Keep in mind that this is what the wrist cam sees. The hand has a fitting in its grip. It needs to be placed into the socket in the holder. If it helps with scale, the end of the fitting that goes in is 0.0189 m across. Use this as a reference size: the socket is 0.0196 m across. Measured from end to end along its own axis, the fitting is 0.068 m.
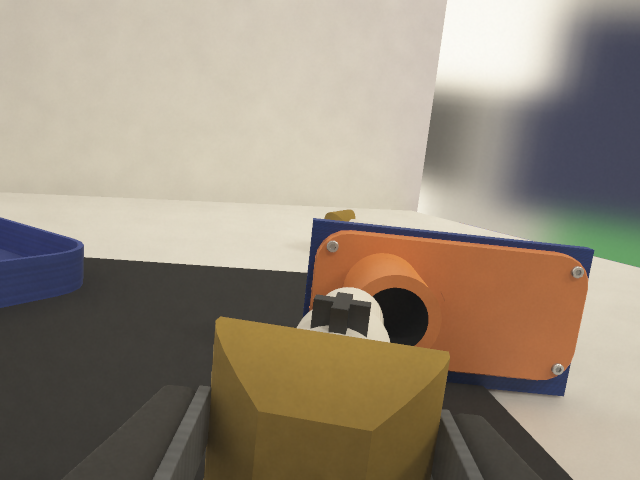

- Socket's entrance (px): (394, 320)
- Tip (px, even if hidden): (349, 319)
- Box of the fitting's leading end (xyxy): [317, 288, 381, 350]
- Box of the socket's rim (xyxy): [360, 287, 428, 352]
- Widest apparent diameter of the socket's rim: 68 px
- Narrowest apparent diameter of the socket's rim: 64 px
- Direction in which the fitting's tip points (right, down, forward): [0.14, -0.16, 0.98]
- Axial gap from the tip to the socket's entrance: 5.6 mm
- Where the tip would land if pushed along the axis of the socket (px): (348, 312)
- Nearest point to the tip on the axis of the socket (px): (397, 327)
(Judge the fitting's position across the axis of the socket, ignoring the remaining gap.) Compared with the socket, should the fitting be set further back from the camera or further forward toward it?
Further back
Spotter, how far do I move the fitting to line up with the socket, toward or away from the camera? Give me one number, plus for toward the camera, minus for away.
-6.3 mm
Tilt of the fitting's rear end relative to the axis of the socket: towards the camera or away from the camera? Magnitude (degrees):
Towards, 4°
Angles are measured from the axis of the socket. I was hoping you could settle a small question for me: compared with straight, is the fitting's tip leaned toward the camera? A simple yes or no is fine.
No
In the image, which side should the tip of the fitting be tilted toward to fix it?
Left
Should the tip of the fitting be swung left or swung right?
It should be swung left.
